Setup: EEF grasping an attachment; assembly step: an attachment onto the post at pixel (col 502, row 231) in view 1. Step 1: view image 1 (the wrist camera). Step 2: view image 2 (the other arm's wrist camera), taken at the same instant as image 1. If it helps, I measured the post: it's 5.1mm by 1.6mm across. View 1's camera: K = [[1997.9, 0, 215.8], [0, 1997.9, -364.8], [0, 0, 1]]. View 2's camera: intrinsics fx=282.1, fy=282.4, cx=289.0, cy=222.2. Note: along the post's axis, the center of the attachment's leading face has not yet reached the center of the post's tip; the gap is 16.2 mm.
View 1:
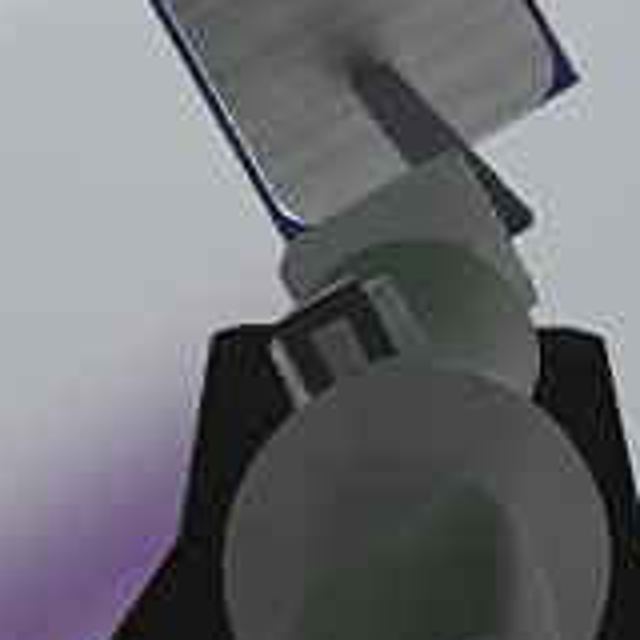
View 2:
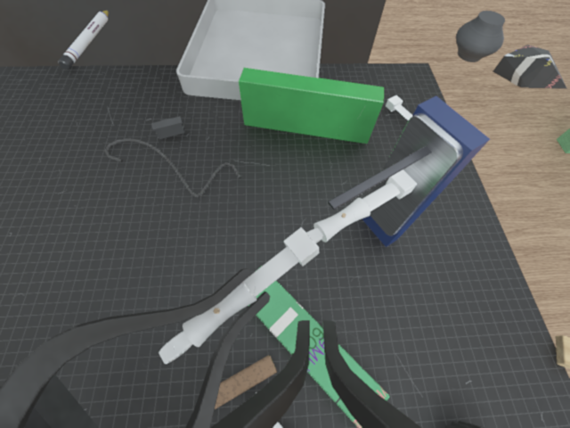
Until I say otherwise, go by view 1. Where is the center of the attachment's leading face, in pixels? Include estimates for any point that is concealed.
(406, 259)
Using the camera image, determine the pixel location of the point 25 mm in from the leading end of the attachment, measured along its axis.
(408, 327)
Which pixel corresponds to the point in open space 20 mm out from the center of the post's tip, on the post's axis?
(570, 310)
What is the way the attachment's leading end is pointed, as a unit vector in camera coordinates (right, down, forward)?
[0.09, 0.17, 0.98]
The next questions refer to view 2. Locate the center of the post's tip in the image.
(331, 205)
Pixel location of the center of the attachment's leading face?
(310, 240)
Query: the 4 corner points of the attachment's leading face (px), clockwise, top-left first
(301, 226), (319, 247), (319, 253), (302, 233)
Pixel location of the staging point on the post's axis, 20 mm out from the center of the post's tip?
(295, 225)
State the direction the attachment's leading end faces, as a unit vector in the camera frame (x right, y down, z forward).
[0.78, -0.61, 0.14]
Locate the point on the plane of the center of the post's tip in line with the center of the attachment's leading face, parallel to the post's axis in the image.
(337, 223)
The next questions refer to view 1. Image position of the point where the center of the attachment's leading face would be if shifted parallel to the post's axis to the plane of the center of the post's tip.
(369, 201)
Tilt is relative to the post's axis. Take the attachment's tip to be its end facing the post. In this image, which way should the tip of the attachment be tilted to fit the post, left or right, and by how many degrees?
Left, 9 degrees
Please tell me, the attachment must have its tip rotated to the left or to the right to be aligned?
To the left.
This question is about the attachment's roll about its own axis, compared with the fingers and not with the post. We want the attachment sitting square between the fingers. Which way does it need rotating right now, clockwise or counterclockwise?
It needs rotating clockwise, by 29°.
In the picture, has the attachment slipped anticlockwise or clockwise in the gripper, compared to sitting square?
anticlockwise
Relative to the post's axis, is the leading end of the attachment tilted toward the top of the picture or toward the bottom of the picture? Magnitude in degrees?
7 degrees down
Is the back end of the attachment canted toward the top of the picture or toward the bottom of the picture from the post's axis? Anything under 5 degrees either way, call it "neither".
Up
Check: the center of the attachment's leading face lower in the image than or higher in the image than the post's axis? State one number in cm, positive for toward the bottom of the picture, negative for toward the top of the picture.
-0.23
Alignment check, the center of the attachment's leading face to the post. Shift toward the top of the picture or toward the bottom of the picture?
Down
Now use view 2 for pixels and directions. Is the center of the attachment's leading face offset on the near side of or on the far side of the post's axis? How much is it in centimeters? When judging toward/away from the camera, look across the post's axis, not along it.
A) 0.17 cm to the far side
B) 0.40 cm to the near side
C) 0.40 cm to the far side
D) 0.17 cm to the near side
C
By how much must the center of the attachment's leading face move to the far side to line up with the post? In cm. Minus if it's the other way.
-0.40
